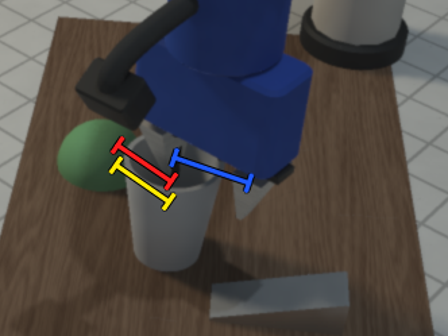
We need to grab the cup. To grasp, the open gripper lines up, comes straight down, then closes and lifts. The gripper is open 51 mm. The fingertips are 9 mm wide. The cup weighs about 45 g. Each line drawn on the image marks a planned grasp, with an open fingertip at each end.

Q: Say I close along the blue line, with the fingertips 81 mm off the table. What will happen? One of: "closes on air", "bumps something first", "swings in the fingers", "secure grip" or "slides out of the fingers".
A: closes on air
